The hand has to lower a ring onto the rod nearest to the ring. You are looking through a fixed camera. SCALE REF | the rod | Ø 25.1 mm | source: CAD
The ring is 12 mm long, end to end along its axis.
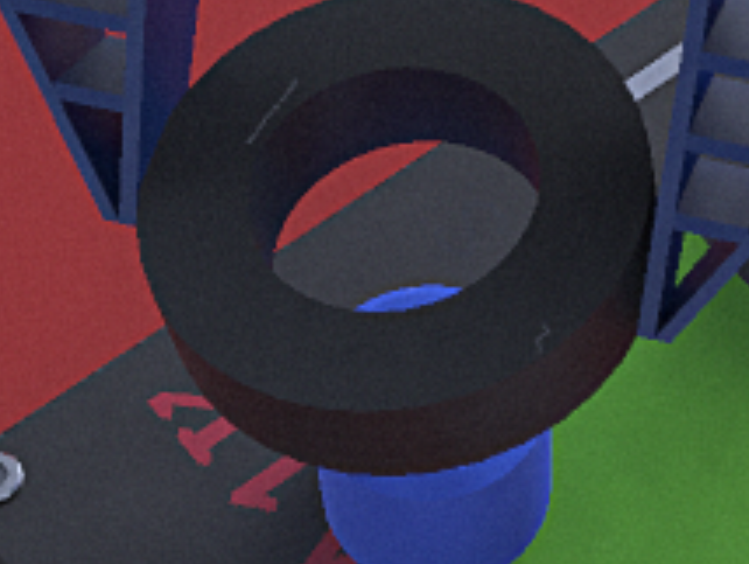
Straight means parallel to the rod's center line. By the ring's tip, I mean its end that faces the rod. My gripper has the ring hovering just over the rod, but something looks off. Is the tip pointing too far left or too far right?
Too far right.

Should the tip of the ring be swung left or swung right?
It should be swung left.

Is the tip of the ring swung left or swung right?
It's swung right.

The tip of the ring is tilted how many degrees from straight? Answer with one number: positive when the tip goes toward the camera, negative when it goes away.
+3°

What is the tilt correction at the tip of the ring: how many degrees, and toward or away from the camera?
3° away from the camera

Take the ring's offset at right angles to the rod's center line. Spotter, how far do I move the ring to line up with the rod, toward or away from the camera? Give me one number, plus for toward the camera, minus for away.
+1.7 mm
